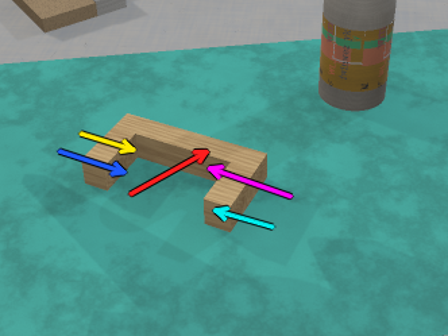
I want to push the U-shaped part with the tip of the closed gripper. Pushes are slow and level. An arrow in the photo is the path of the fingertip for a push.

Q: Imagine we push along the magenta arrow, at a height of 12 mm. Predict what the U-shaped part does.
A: It slides along with almost no turn.
